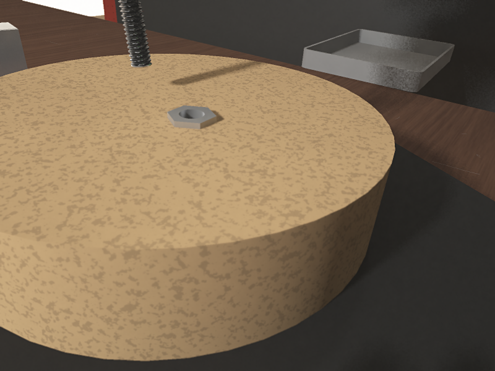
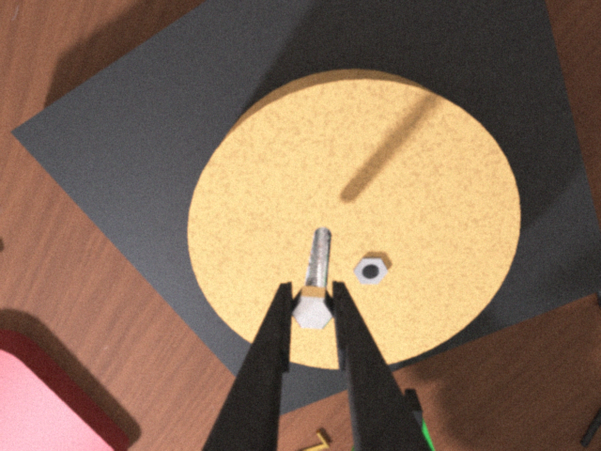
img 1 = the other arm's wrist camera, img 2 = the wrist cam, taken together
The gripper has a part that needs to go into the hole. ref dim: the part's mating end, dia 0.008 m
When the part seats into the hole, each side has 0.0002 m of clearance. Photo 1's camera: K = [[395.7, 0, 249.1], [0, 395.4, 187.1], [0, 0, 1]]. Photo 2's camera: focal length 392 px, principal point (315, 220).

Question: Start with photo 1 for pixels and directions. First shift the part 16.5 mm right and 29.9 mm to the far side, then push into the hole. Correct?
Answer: Not yet. That move goes the wrong way. Tilt the part's tail end 6° right, pivoting on its tip. Move the part 16.5 mm right and 29.9 mm to the near side. Then slide it straight in.
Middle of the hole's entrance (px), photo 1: (191, 113)
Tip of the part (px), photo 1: (141, 65)
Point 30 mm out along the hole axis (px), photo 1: (189, 17)
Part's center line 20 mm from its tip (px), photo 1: (131, 8)
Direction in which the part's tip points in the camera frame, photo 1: [0.04, 0.85, 0.52]
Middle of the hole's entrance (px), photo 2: (370, 271)
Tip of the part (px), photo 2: (322, 234)
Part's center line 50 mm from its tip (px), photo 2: (312, 310)
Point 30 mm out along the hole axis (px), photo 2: (381, 313)
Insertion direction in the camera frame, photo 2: [-0.02, -0.45, 0.89]
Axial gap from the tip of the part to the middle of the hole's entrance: 7.7 mm
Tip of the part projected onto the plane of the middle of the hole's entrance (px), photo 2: (322, 225)
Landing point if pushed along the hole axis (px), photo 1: (143, 85)
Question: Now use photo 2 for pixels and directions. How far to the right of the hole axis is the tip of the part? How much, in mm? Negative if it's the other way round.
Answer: -18.3
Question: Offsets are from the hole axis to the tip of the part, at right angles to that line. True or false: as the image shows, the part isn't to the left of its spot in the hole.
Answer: False
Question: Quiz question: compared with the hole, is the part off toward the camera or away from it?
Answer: Toward it
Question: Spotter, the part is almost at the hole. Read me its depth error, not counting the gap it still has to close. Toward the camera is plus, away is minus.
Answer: +28.9 mm
